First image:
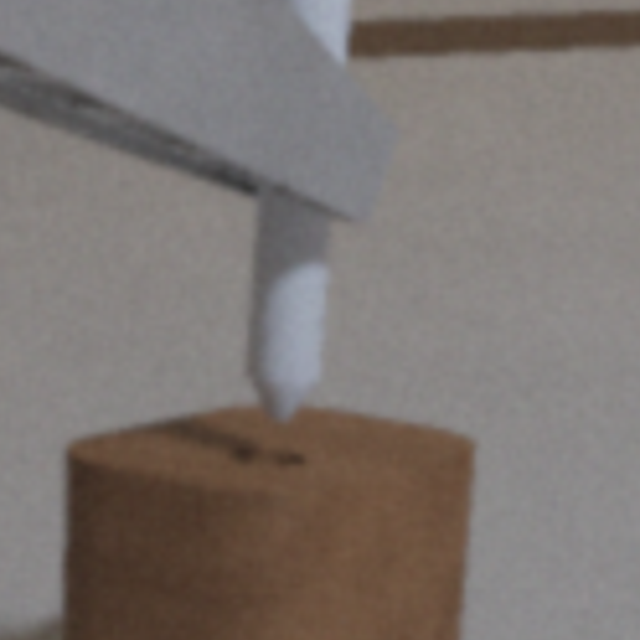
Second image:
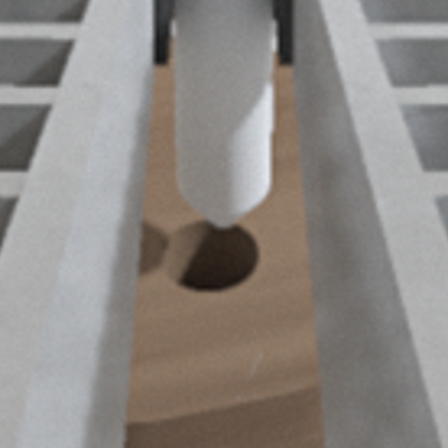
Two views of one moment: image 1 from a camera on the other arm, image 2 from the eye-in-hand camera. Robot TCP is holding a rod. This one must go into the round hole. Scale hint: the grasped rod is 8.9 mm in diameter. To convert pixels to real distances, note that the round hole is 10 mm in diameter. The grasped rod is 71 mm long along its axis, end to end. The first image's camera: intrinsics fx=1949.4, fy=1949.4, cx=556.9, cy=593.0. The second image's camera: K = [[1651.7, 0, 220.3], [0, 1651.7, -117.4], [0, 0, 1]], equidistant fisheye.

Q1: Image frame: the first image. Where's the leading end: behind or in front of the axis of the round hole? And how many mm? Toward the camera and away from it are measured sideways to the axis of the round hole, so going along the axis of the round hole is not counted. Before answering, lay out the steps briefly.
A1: The first image: leading end at (278, 418), round hole at (266, 457)
The second image: leading end at (222, 218), round hole at (210, 255)
Let g be the gap along the axis, d the offset away from the first image's camera, and s the offset to the right in the first image
s ≈ 1.2 mm
In the first image it looks 4.8 mm out along the axis: 0.98 g + 0.21 d = 4.8
In the second image it looks 1.5 mm across the axis (right is positive): -0.69 d + 0.73 s = 1.5
Solving: g = 5.1 mm, d = -0.9 mm
Final answer: 0.9 mm in front
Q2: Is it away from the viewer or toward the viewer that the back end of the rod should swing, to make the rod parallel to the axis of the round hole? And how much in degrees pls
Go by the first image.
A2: 2° away
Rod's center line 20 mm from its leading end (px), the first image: (291, 254)
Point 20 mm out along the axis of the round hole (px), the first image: (274, 294)
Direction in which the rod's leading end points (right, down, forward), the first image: [-0.12, 0.95, 0.29]
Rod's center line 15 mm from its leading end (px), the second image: (223, 108)
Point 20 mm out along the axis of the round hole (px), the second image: (201, 111)
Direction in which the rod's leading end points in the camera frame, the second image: [0.00, 0.82, 0.58]
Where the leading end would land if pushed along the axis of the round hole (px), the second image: (224, 253)
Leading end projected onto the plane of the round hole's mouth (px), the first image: (276, 459)
